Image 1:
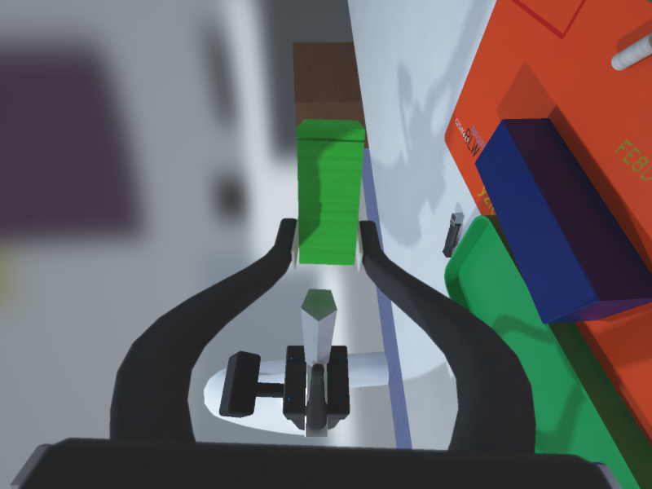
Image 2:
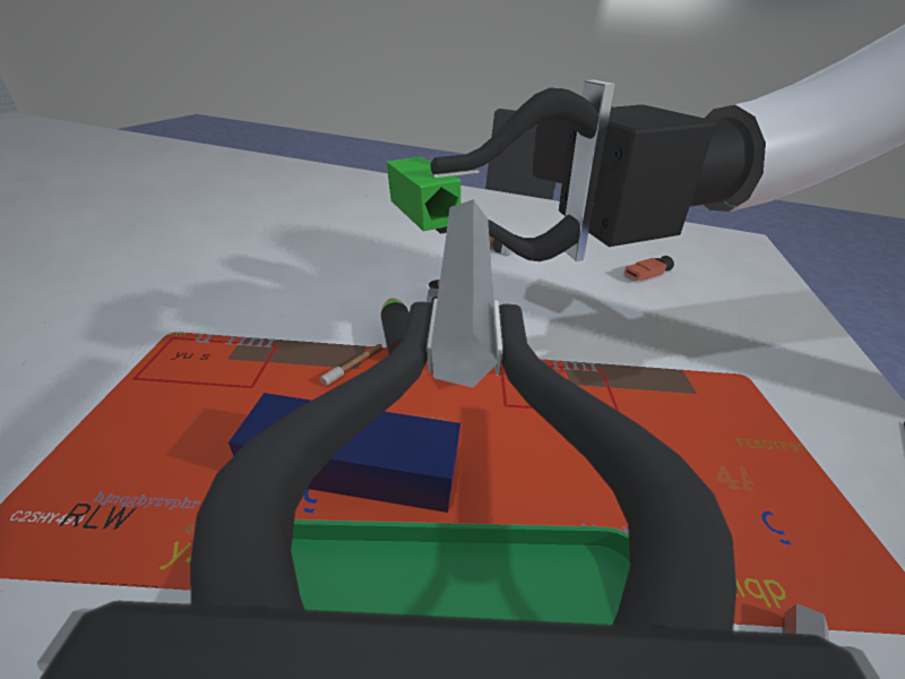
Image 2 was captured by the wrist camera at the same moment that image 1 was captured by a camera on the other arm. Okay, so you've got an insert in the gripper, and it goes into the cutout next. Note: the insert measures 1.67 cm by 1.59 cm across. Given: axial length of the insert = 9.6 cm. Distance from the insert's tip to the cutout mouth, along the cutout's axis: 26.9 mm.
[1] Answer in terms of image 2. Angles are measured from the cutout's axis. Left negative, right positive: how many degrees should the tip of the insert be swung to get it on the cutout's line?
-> -28°
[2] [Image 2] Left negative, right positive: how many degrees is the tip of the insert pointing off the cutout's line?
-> 28°
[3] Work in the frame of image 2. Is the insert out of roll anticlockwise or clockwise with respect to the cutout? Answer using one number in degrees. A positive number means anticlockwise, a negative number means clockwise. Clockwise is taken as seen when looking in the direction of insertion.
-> -18
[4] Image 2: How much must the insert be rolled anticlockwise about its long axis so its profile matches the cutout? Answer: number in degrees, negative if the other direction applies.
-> 18
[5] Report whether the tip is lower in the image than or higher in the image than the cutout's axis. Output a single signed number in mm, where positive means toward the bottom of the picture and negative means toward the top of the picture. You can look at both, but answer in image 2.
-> -2.9
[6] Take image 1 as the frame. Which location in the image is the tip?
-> [319, 303]
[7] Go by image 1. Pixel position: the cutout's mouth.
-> [327, 252]
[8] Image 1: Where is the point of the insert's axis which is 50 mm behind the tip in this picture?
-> [317, 337]
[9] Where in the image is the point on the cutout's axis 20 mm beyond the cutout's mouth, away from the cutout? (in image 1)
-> [326, 291]
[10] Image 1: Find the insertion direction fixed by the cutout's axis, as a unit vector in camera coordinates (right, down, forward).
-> [0.02, -0.89, -0.46]
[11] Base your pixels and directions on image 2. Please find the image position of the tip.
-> [467, 219]
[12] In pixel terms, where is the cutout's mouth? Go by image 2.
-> [441, 206]
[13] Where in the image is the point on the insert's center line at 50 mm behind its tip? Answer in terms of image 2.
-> [465, 273]
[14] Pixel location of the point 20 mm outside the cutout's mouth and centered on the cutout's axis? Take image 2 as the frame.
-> [460, 220]
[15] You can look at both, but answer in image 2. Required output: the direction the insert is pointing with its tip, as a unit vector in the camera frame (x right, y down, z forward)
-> [0.04, -0.59, 0.81]
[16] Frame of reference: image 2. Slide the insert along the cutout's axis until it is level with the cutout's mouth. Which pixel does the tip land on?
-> [441, 200]
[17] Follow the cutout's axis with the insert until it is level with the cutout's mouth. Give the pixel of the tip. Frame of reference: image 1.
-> [320, 252]
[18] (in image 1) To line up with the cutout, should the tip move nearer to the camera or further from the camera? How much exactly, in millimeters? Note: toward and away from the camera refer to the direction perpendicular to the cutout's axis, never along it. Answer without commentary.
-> Nearer, 0.2 mm
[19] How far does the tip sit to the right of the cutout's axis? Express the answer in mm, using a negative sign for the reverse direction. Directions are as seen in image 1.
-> -2.9
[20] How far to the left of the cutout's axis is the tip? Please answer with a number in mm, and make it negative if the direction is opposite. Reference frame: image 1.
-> 2.9
